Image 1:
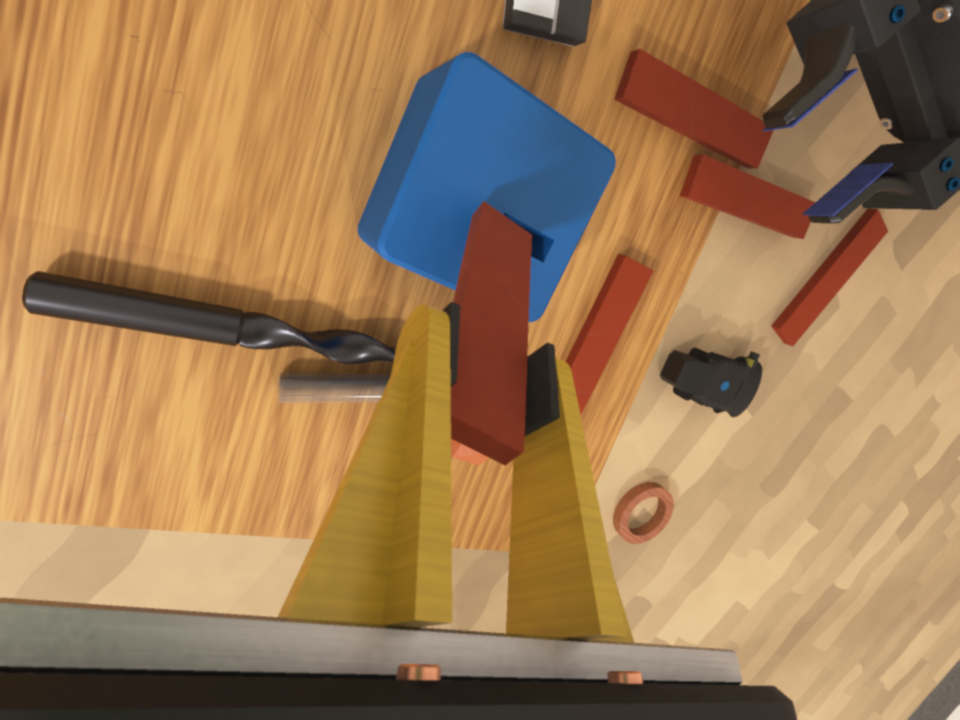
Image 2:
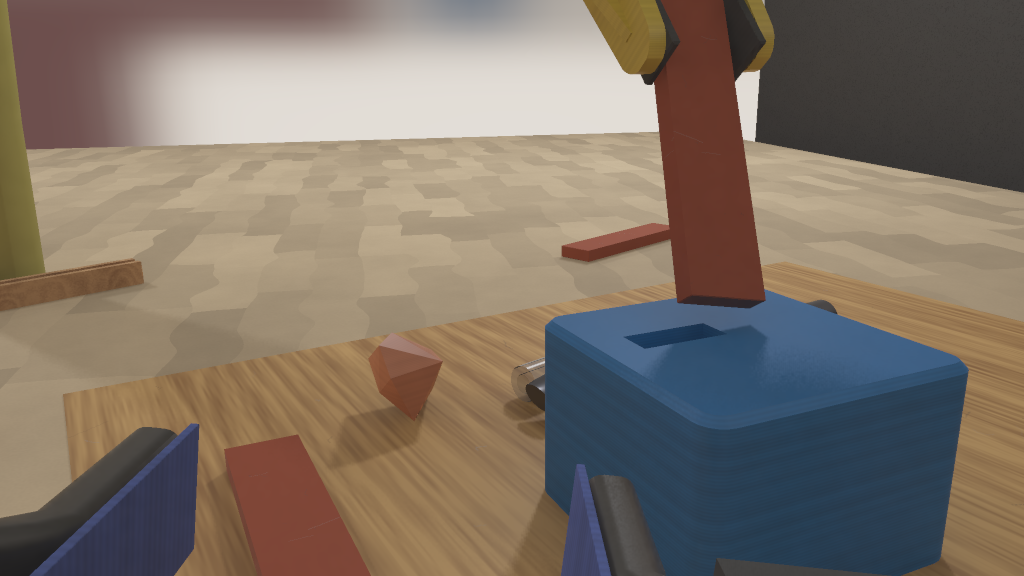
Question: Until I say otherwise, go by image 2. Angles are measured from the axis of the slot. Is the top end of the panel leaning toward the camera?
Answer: No
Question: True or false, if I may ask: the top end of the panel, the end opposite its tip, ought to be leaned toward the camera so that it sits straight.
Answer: True
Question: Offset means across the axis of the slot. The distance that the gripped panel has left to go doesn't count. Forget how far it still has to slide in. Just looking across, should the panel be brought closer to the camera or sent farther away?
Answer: closer
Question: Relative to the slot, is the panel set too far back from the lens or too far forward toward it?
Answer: Too far back from the lens, 7.1 mm.
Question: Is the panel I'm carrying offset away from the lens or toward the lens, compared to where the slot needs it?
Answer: It's offset away from the lens.
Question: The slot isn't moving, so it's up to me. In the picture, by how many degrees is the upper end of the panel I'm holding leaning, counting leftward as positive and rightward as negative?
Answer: 9°
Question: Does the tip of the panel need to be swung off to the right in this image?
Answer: No.
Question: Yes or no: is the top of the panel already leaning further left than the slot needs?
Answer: yes
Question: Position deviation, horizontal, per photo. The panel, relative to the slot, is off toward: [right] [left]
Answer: Right
